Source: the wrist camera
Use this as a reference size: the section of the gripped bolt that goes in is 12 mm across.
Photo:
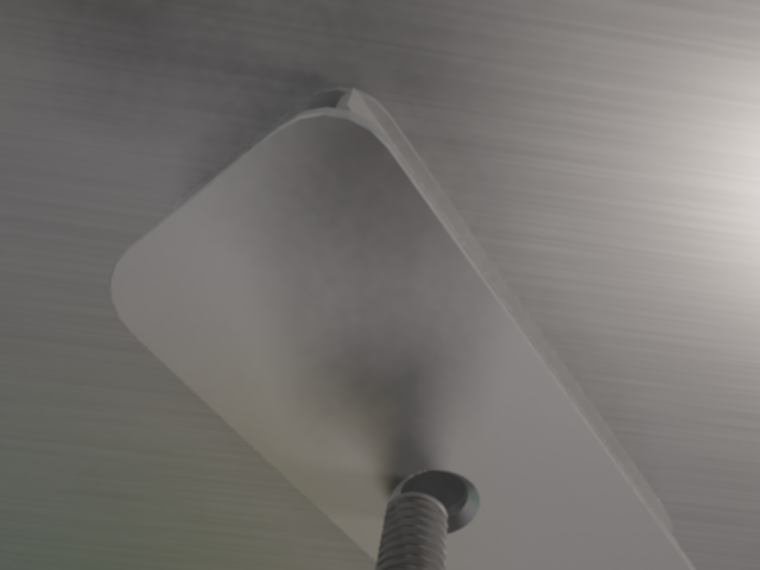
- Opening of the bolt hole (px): (434, 503)
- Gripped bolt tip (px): (417, 514)
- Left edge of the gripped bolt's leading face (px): (386, 512)
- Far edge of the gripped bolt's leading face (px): (419, 536)
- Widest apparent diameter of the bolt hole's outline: 69 px
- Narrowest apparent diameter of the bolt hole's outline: 50 px
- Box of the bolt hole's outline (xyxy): [400, 478, 469, 528]
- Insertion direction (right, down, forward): [0.00, -0.44, 0.90]
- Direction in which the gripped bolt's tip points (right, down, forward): [0.15, -0.43, 0.89]
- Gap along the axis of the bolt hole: 3.1 mm
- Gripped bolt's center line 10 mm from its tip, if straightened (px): (420, 560)
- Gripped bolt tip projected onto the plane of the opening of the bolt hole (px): (416, 501)
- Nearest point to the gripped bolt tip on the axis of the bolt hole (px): (436, 516)
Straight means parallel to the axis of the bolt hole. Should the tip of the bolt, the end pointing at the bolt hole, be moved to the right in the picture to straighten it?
No
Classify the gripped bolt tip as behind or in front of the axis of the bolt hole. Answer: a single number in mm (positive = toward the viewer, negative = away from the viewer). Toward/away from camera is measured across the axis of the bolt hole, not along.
1.0
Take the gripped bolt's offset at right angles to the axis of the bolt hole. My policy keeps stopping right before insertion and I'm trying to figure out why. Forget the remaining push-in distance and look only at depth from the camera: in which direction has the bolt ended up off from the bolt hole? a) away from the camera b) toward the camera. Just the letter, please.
b
